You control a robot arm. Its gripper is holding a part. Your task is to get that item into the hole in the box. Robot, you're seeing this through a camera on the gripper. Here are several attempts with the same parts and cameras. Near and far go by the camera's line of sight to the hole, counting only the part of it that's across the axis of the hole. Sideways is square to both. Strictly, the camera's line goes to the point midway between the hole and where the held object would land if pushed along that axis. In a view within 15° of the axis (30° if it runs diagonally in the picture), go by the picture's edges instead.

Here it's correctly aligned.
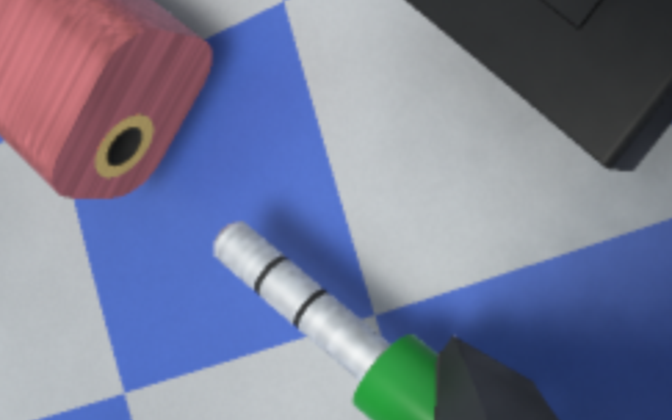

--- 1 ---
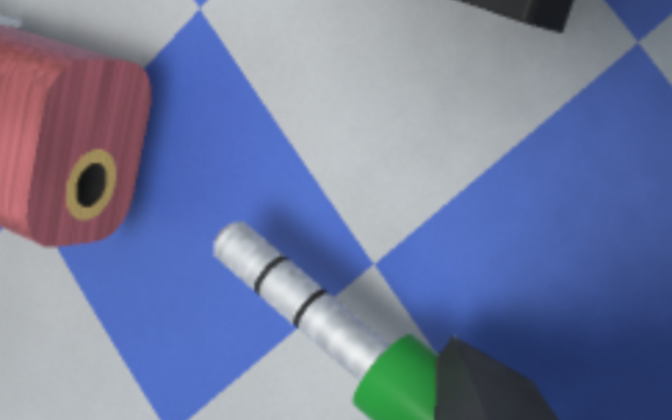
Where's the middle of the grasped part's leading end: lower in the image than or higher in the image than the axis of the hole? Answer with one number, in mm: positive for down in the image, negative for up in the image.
0

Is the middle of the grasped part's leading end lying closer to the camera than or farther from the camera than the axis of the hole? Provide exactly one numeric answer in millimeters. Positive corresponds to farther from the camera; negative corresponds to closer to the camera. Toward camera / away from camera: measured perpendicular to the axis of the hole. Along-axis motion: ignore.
0
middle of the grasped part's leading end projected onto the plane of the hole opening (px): (91, 184)
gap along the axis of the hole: 26 mm

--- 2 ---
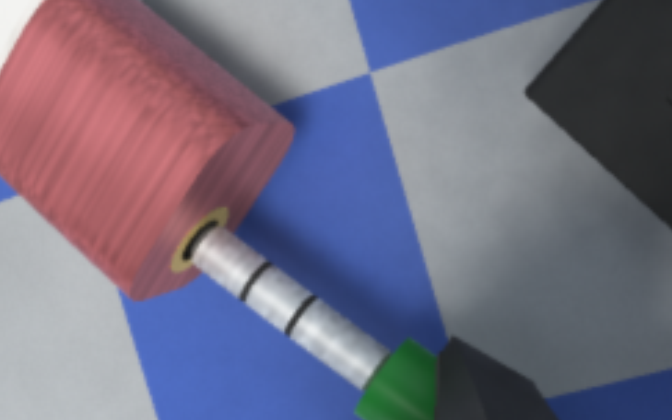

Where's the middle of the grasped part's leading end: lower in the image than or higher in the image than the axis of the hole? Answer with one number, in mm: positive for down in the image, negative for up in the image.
0

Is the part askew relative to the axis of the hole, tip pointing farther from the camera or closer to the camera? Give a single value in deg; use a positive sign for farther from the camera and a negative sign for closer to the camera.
-0.7

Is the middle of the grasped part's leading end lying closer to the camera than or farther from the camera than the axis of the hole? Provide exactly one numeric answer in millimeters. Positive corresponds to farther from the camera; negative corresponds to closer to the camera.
0
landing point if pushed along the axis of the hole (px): (200, 239)
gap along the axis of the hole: 0 mm

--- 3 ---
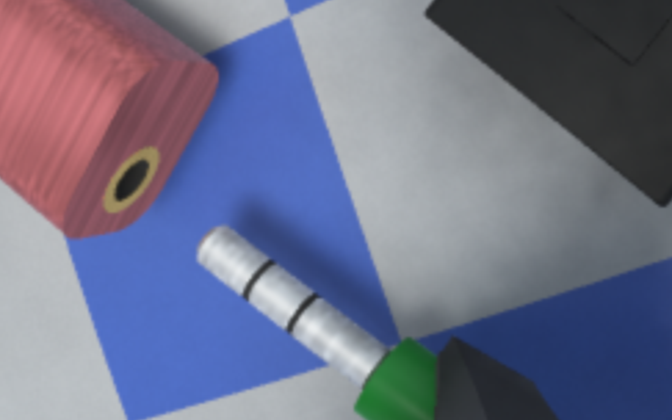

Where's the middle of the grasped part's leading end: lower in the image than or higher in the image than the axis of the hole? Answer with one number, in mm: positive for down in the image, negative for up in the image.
0

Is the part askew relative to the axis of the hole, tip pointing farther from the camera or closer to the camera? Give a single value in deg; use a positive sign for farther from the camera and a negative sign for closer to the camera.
0.3

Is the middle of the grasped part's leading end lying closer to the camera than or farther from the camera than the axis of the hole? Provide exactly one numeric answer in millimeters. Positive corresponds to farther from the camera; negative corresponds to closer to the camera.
0
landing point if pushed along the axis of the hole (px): (131, 179)
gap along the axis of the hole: 15 mm

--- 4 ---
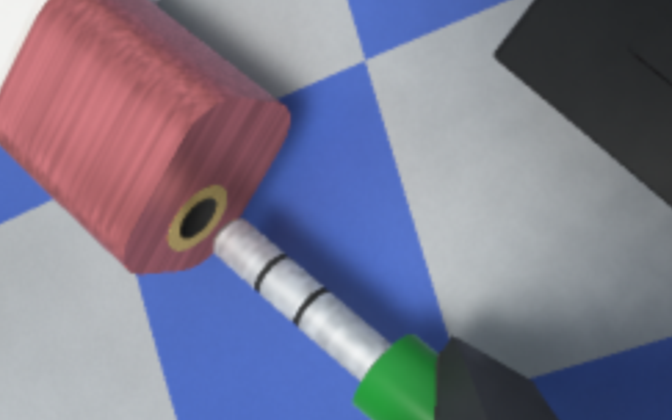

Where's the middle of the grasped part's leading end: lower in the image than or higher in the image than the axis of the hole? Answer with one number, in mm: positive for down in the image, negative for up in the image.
-1

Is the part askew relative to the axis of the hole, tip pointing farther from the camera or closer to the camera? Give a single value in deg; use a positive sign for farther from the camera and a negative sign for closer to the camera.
-1.0

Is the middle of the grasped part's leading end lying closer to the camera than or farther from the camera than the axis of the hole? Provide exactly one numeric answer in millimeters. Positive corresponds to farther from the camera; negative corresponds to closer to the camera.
2
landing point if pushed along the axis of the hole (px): (207, 216)
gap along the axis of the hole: 4 mm
